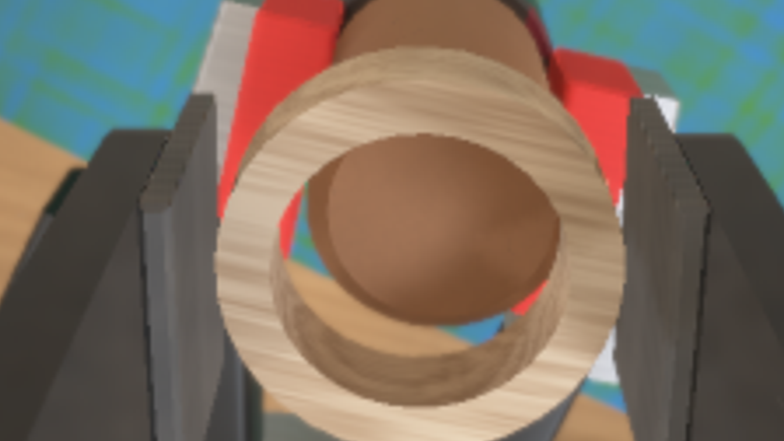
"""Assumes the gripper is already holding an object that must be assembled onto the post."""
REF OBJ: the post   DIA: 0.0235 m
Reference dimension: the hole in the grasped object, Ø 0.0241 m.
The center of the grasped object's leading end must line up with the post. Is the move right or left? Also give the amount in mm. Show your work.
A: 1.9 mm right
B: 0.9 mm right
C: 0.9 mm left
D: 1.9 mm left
Leading end at x=419, y=230, post at x=441, y=214
Gap along the axis ≈ 0.2 mm
Pushed straight on, it lands at x=419, y=230
Its miss has a component of 22.6 px left
Scale that way ≈ 11.72 px/mm
Offset = 22.6 / 11.72 = 1.9 mm
Final answer: A
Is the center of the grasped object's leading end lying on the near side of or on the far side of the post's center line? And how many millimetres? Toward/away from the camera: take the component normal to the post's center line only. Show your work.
Leading end at x=419, y=230, post at x=441, y=214
Gap along the axis ≈ 0.2 mm
Pushed straight on, it lands at x=419, y=230
Its miss has a component of 15.0 px to the far side
Scale that way ≈ 10.82 px/mm
Offset = 15.0 / 10.82 = 1.4 mm
Final answer: 1.4 mm to the far side
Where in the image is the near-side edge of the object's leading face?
x=413, y=46
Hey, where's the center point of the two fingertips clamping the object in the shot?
x=420, y=231
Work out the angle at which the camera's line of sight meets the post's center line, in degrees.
22
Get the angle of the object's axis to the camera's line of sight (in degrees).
22
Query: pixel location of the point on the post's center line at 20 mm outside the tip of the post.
x=446, y=315
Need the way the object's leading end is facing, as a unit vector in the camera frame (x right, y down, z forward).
[0.01, -0.25, 0.97]
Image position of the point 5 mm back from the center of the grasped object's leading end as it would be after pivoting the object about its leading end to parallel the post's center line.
x=420, y=253
